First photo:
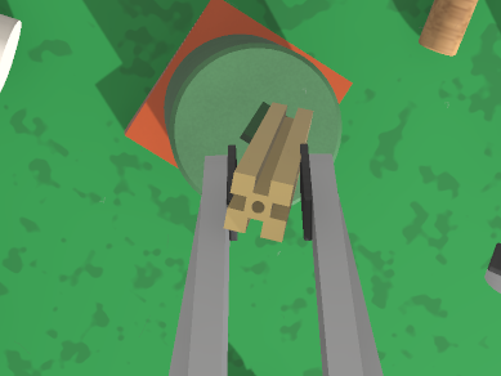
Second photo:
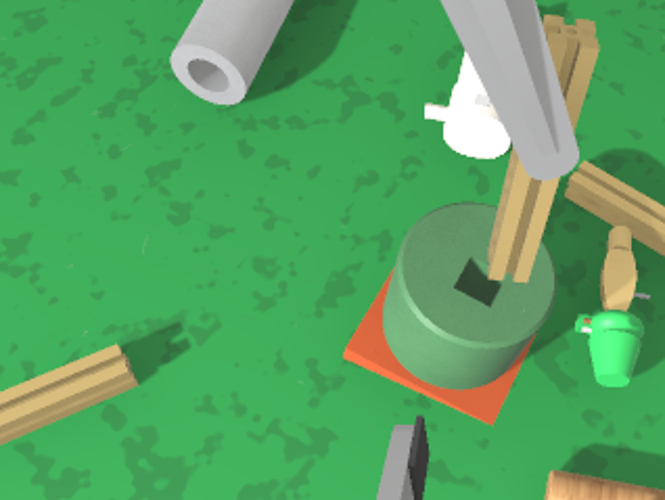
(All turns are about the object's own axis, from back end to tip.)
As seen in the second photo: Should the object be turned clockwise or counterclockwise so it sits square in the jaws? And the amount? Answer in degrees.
12.4 degrees counterclockwise

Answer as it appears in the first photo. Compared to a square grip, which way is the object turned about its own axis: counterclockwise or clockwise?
clockwise

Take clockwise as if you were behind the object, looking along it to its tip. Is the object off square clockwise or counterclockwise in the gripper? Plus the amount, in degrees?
12.4 degrees clockwise

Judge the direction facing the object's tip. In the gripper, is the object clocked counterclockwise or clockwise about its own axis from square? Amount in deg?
12.4 degrees counterclockwise
